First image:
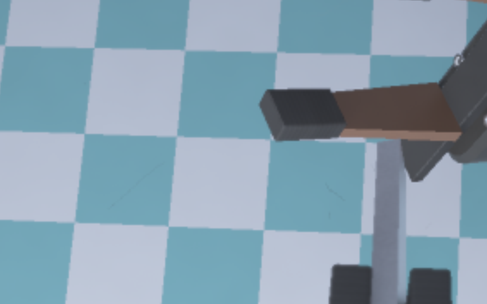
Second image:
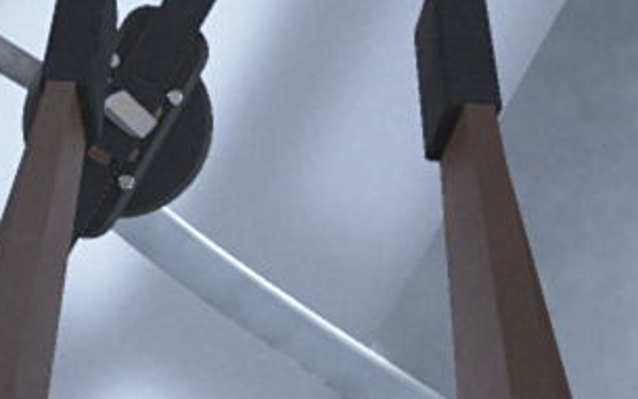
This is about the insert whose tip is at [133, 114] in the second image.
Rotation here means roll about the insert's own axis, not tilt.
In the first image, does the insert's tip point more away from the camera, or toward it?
away
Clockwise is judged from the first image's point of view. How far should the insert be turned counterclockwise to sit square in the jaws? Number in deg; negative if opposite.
-13
